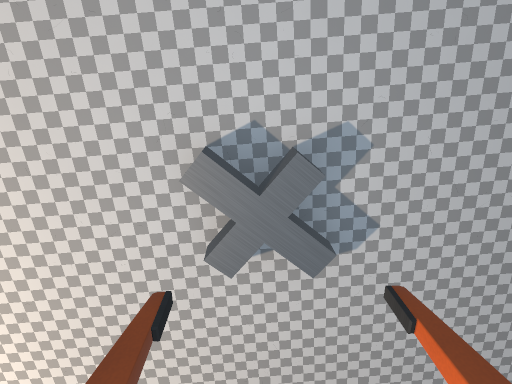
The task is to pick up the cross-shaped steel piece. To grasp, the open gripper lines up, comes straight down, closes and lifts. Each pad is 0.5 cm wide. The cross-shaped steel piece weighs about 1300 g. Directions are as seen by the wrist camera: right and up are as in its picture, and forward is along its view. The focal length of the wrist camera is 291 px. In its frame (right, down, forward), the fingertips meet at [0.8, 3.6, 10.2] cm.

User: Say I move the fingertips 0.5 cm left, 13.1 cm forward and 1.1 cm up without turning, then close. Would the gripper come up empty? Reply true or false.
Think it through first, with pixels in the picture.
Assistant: Open fingertips: [213, 223] and [306, 221]
Their height above the table: 2.8 cm
Way in: clear.
Between the pads: nothing. They close 0.3 cm short of it.
Answer: true

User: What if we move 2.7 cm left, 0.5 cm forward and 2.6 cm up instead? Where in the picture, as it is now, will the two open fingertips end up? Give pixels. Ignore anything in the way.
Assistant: [101, 220] and [303, 216]

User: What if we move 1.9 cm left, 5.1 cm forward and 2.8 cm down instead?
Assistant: [163, 315] and [304, 311]

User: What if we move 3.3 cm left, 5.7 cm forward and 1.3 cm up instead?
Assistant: [141, 234] and [277, 231]

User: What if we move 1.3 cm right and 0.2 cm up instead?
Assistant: [209, 289] and [420, 284]

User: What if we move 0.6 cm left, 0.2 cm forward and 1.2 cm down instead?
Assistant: [158, 327] and [365, 321]

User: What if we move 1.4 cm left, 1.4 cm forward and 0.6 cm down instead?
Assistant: [147, 299] and [333, 294]

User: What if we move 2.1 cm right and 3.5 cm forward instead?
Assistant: [240, 269] and [396, 265]
